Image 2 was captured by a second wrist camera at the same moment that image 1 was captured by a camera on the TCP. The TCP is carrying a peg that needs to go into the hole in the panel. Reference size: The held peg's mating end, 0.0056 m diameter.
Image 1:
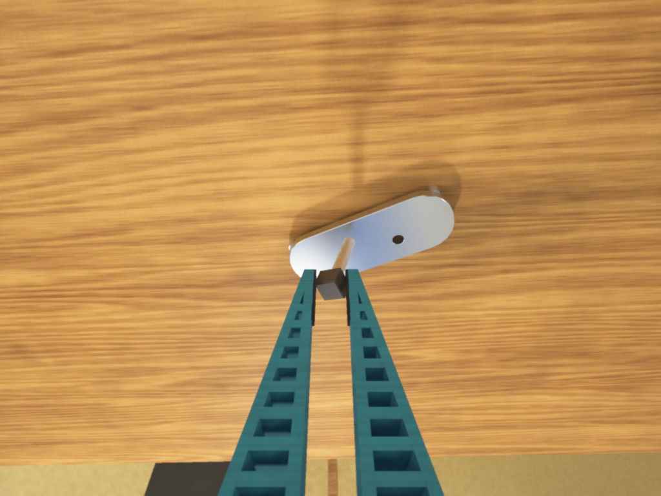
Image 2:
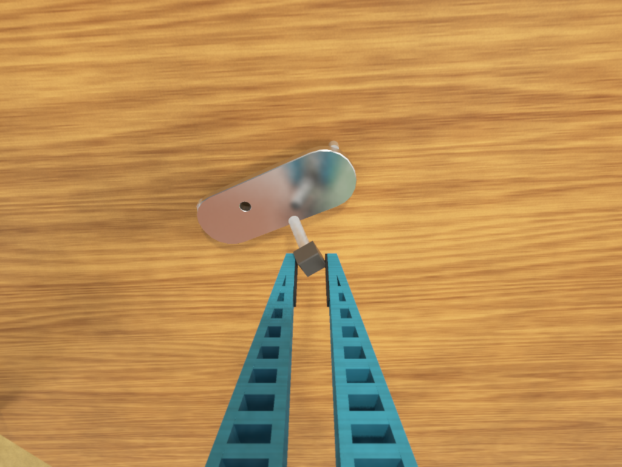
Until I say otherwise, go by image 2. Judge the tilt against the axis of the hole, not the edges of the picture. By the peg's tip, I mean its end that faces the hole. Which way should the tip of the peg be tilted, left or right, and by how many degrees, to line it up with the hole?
Right, 16 degrees
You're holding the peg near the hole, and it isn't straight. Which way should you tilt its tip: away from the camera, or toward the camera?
toward
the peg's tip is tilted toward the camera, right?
no
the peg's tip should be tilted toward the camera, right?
yes
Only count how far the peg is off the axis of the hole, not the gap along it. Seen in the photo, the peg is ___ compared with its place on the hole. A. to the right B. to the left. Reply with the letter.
A
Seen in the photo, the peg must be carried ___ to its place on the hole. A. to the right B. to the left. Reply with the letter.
B
